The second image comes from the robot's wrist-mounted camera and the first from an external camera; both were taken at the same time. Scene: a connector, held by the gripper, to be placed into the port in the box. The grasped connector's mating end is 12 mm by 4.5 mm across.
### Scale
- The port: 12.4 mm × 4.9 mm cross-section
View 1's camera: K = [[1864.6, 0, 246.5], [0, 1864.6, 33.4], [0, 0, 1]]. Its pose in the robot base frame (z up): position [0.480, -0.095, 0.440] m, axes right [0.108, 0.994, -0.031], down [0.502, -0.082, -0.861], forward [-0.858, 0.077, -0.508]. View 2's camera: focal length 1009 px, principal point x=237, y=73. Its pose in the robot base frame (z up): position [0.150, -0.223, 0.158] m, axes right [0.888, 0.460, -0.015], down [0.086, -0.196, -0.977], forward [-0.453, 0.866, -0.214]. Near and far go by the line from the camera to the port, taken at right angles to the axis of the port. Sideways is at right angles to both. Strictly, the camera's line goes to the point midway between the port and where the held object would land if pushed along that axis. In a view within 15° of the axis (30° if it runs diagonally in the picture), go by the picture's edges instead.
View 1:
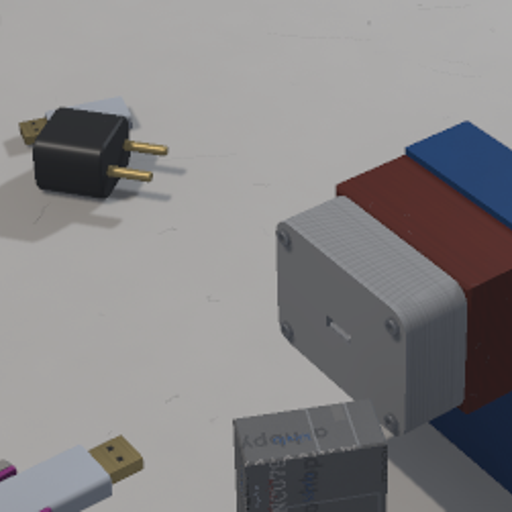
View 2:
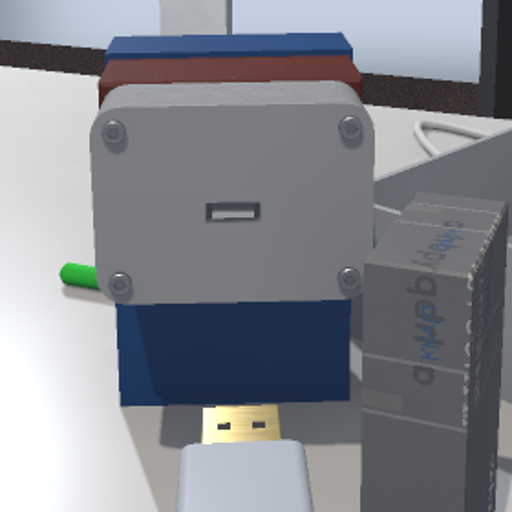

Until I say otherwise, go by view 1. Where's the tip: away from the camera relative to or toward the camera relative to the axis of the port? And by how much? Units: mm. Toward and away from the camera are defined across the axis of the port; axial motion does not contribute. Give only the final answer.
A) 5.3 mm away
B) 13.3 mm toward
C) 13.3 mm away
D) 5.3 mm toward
A
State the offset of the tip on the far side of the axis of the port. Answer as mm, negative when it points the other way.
5.3
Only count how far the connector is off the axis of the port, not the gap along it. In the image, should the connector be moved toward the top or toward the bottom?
Top
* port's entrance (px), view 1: x=338, y=331
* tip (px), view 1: x=132, y=451
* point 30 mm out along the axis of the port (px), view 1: x=256, y=371
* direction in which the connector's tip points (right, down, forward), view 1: [0.82, -0.31, 0.48]
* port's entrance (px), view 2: x=233, y=212
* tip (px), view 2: x=240, y=418
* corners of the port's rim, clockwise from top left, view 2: x=205, y=202, x=260, y=201, x=260, y=222, x=205, y=223
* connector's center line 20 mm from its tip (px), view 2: x=244, y=497
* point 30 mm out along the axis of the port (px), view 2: x=235, y=265
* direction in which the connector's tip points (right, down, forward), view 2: [-0.02, -0.21, 0.98]
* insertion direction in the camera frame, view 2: [-0.02, -0.21, 0.98]
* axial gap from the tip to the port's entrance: 73.0 mm
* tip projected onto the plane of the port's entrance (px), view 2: x=233, y=242
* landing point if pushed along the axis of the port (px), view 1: x=338, y=350
